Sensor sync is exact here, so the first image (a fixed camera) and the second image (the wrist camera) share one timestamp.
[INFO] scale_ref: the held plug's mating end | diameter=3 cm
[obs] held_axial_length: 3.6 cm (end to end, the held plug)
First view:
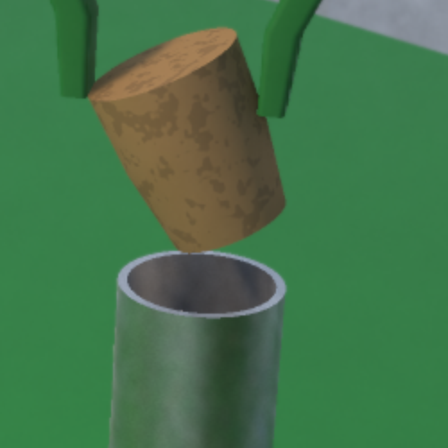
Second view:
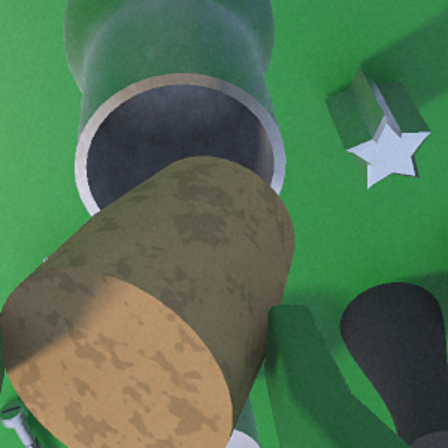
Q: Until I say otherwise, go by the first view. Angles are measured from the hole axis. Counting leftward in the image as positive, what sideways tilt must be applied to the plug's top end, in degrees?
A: -26°

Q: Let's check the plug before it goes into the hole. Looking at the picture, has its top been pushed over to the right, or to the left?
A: Left

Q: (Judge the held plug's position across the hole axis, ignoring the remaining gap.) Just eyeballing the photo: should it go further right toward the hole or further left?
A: It should go further left.

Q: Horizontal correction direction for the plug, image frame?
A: left

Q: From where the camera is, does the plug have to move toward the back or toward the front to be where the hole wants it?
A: back

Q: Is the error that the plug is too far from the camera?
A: No
